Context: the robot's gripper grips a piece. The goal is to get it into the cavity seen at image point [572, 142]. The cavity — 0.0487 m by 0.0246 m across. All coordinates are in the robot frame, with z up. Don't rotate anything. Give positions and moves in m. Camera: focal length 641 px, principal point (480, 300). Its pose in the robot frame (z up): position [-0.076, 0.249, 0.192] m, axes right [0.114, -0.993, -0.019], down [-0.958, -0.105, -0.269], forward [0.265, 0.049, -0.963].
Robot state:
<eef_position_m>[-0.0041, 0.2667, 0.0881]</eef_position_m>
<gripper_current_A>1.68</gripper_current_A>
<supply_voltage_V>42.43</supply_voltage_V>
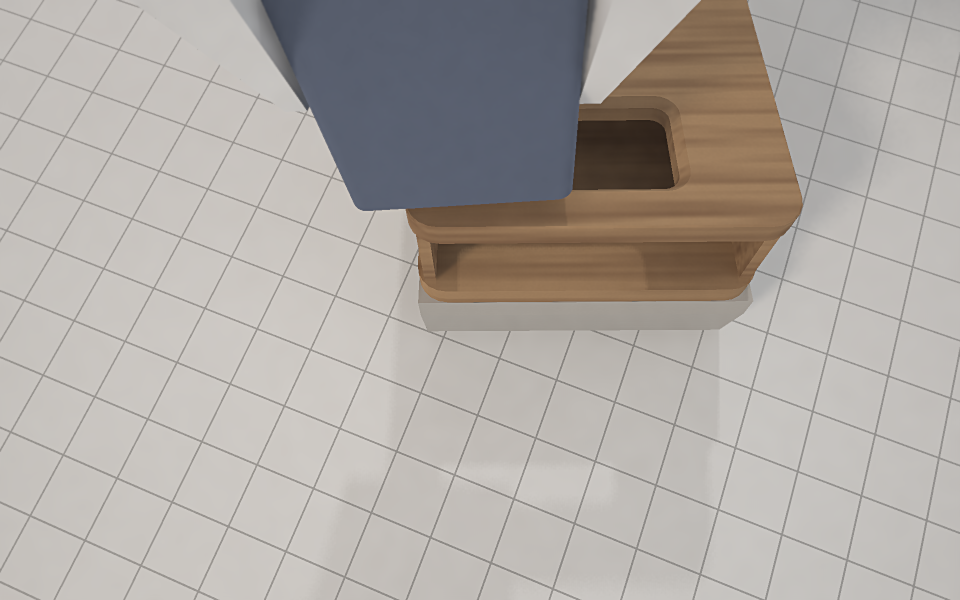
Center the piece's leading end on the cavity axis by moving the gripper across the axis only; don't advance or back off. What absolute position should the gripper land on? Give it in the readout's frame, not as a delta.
[0.0079, 0.2424, 0.0862]
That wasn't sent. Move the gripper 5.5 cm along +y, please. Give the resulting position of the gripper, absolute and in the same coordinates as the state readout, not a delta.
[-0.0041, 0.3217, 0.0881]
